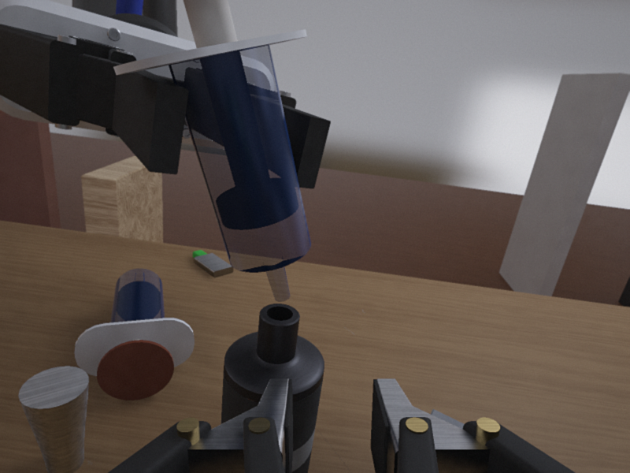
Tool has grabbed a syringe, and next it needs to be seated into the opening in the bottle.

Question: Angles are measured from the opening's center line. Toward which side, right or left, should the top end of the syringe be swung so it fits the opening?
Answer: right
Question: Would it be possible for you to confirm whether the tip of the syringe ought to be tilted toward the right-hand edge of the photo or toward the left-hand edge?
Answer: It ought to be tilted toward the left-hand edge.
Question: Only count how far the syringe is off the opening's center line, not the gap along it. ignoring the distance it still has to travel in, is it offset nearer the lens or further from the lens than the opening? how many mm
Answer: further from the lens, 1.7 mm
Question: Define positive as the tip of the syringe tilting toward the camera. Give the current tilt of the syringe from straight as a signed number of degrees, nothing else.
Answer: -4
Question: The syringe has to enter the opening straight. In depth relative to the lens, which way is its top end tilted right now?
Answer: Toward the lens
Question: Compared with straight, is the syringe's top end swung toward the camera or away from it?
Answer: The top end is swung toward the camera.
